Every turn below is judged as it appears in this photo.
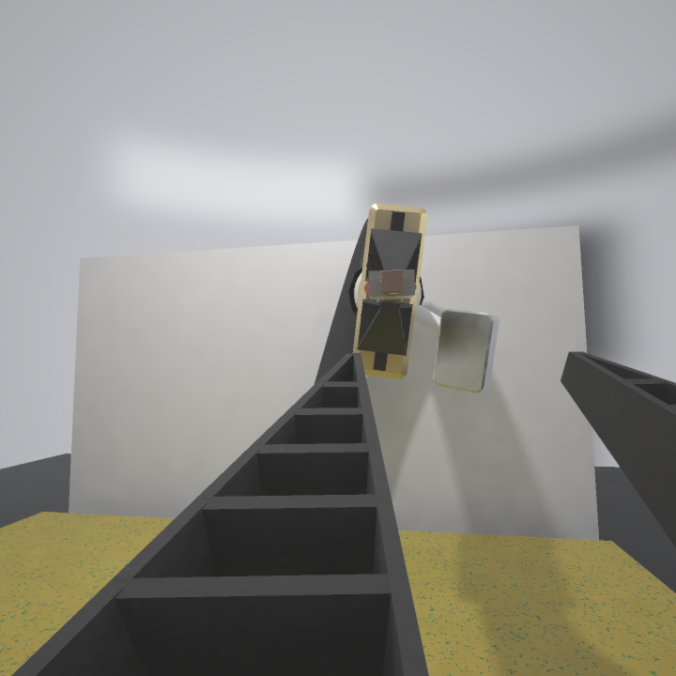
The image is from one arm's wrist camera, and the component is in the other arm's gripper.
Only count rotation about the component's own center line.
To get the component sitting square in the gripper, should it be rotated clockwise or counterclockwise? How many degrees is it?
8° clockwise
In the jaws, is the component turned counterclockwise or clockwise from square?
Counterclockwise
